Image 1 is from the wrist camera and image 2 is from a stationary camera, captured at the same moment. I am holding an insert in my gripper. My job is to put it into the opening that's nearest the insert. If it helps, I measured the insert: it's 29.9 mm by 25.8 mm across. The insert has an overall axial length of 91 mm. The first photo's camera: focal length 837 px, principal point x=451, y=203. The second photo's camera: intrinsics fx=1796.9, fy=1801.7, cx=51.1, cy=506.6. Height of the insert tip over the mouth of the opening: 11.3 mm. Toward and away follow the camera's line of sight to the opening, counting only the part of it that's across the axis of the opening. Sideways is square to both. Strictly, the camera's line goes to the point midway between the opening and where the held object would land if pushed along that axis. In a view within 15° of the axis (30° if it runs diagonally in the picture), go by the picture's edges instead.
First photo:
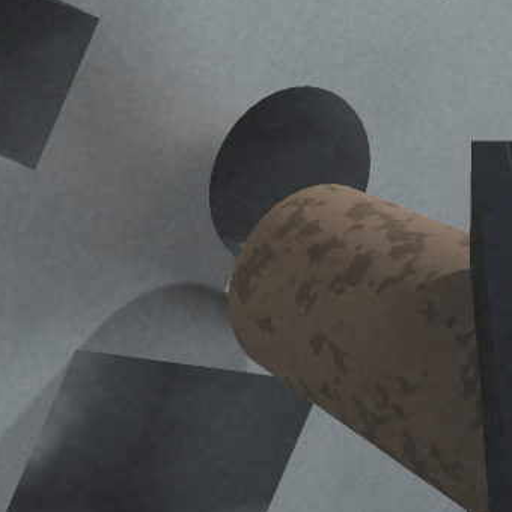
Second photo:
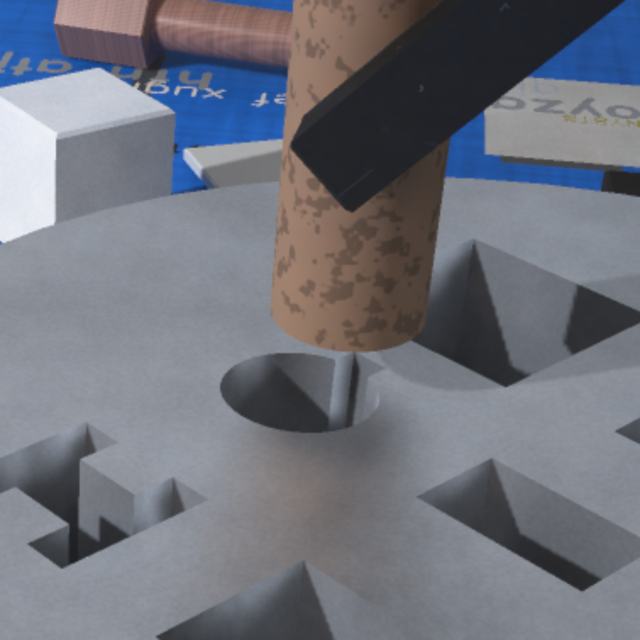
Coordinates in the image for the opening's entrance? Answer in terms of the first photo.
x=295, y=180
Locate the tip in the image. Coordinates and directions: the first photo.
x=316, y=279
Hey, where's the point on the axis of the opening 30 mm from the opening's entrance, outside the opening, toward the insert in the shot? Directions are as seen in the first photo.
x=445, y=253
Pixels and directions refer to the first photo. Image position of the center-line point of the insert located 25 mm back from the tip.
x=450, y=350
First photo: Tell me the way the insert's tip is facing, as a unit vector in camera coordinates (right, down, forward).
[-0.70, -0.25, 0.67]
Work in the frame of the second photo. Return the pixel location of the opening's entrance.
x=299, y=391
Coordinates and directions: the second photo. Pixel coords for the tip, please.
x=347, y=311
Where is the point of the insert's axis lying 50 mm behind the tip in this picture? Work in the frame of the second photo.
x=378, y=22
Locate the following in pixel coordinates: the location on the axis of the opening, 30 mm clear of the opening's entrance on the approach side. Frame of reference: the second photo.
x=316, y=226
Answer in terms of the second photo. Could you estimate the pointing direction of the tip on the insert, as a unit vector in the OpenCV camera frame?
[0.01, 0.81, 0.59]
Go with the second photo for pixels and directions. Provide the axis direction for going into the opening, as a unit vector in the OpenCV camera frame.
[-0.01, 0.83, 0.56]
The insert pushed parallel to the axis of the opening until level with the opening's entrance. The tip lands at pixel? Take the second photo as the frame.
x=340, y=371
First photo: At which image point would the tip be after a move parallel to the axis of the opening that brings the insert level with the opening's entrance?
x=268, y=250
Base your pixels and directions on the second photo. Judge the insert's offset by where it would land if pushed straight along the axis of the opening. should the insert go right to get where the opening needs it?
no
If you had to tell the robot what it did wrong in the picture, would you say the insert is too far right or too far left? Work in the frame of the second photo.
I'd say it's too far right.
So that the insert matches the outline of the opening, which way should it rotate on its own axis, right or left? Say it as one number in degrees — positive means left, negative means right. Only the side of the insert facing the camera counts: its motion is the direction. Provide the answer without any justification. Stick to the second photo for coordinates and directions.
34
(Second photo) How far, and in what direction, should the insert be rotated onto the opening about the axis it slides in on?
34 degrees clockwise
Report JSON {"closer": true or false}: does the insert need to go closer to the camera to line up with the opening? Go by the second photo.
{"closer": true}
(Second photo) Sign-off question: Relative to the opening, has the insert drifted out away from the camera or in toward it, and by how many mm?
Out away from the camera, 8 mm
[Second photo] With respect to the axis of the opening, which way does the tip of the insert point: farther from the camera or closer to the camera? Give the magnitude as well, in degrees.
Farther, 3°
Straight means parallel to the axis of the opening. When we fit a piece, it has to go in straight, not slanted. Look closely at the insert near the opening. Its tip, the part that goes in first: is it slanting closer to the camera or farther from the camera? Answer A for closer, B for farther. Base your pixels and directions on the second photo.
B
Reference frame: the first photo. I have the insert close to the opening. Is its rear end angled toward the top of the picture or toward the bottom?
Top
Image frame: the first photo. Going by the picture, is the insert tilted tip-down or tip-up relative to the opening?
tip-down
